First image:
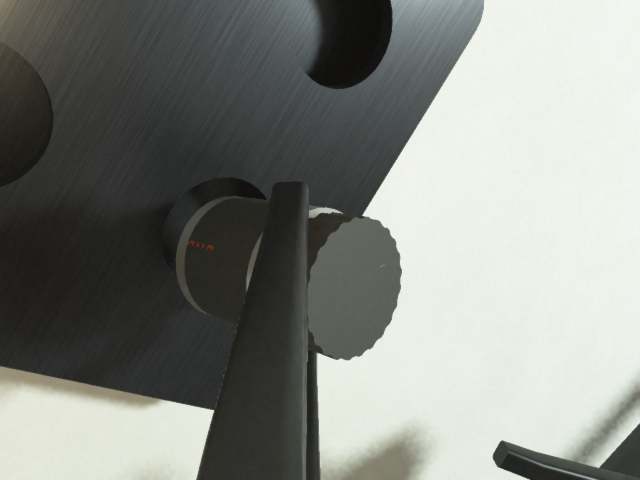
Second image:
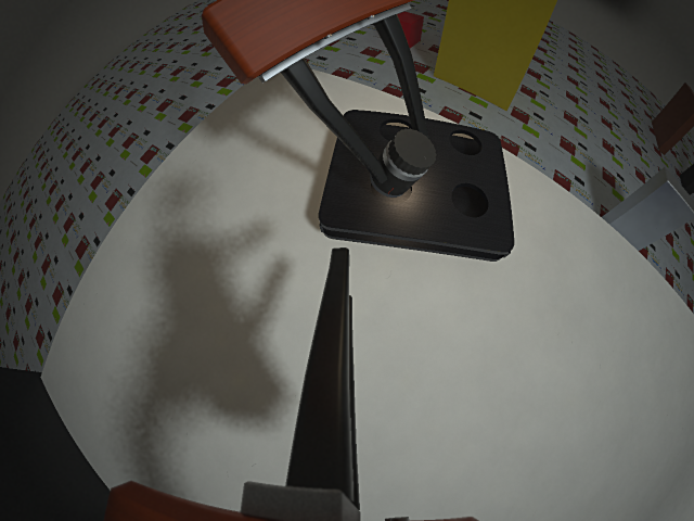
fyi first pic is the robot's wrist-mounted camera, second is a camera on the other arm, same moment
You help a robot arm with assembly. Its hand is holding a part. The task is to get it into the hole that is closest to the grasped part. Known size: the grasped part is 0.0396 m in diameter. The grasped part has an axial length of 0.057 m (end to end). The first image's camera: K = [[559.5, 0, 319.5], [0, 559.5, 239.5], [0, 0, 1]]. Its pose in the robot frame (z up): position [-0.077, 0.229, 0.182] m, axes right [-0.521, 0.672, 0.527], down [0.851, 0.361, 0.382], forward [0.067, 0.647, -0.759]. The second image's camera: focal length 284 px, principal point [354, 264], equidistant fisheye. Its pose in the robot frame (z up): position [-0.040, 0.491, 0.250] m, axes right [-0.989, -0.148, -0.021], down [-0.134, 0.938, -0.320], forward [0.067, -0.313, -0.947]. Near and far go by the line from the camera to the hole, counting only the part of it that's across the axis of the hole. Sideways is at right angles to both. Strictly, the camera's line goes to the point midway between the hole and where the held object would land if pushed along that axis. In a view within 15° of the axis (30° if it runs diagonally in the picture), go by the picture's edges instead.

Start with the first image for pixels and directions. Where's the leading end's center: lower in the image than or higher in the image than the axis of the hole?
Lower
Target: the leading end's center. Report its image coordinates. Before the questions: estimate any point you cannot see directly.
[225, 255]
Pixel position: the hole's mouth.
[220, 234]
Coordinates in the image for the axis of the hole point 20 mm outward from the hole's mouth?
[245, 257]
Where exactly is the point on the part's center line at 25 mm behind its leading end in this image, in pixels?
[275, 268]
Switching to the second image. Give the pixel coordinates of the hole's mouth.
[391, 186]
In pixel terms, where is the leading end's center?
[388, 179]
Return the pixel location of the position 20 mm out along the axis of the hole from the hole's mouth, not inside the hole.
[393, 175]
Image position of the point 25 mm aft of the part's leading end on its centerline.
[399, 167]
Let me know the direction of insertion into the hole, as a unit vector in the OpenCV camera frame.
[0.02, 0.32, 0.95]
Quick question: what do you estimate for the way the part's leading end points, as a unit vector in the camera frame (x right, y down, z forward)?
[-0.27, 0.19, 0.94]
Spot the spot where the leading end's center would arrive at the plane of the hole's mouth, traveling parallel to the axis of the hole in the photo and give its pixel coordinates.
[387, 185]
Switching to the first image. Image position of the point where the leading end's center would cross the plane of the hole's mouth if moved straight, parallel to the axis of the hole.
[213, 243]
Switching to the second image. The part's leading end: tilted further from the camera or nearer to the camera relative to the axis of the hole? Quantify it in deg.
Further, 4°
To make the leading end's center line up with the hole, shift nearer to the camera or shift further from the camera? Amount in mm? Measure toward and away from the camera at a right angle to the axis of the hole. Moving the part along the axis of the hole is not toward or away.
Nearer, 0.5 mm
